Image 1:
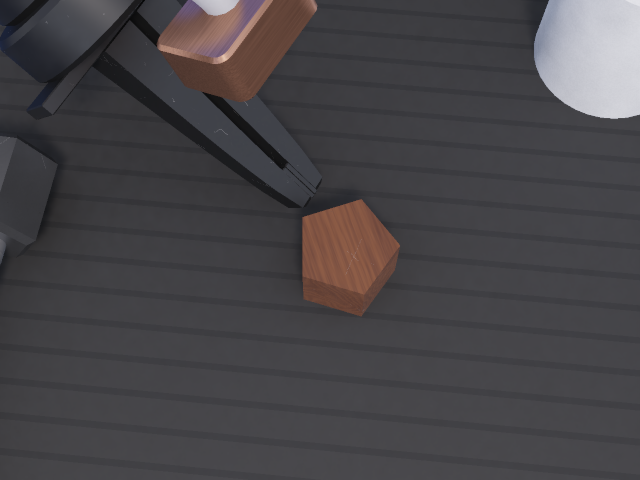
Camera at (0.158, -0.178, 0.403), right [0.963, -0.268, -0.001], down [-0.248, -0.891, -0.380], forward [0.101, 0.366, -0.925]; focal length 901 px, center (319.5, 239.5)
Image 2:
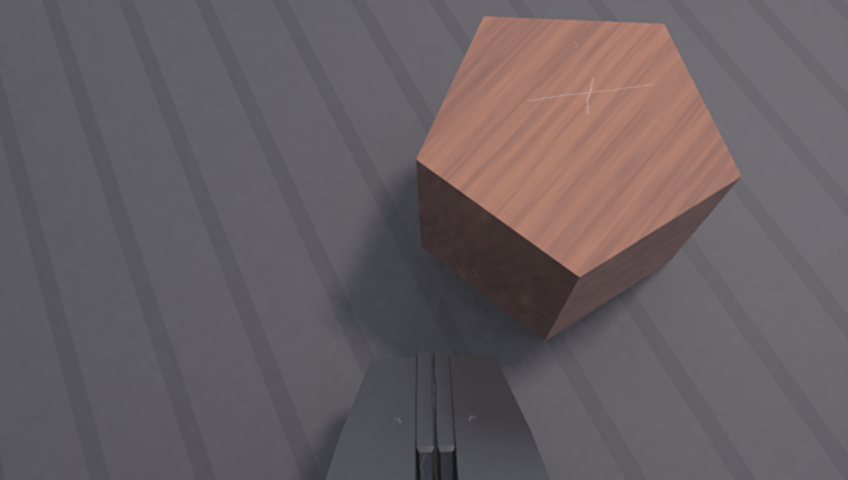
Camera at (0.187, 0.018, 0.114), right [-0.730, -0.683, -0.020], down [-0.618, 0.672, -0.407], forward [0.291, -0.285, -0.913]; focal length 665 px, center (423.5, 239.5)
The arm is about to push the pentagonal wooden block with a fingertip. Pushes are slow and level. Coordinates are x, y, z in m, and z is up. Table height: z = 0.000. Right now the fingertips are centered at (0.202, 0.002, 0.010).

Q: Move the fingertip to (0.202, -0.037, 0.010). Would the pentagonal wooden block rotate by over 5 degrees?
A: Yes.
